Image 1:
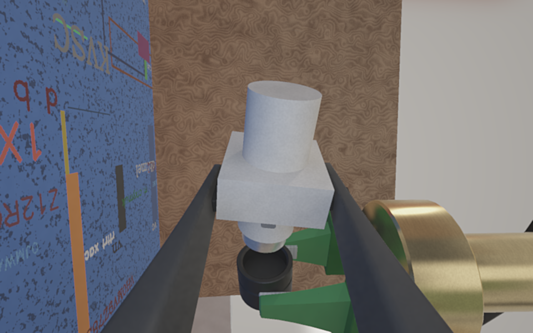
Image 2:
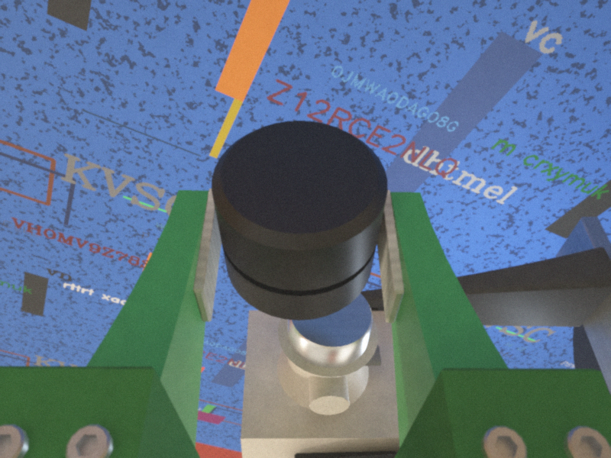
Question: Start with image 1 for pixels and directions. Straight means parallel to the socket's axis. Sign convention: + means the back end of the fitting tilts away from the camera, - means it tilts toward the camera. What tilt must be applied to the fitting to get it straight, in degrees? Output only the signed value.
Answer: -2
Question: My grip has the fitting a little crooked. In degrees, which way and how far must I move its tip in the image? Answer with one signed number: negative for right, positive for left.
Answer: -8°
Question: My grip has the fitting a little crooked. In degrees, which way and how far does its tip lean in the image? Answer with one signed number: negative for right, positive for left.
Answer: 8°
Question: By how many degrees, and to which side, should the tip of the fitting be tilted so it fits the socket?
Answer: 8° to the right
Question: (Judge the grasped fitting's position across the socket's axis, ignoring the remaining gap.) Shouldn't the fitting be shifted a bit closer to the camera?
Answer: No
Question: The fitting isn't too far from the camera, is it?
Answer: No, it isn't.
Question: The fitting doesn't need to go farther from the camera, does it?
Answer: Yes, it does.
